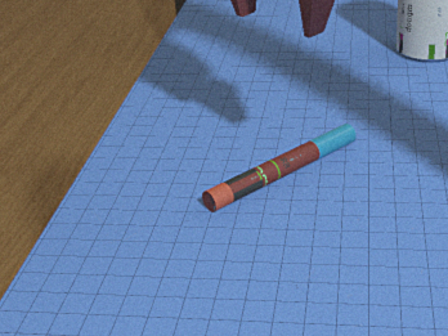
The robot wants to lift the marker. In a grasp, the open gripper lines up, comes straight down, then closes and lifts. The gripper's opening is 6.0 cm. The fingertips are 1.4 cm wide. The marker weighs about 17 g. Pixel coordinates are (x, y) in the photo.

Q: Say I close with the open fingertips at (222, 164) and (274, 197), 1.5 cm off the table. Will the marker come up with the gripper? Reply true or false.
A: false
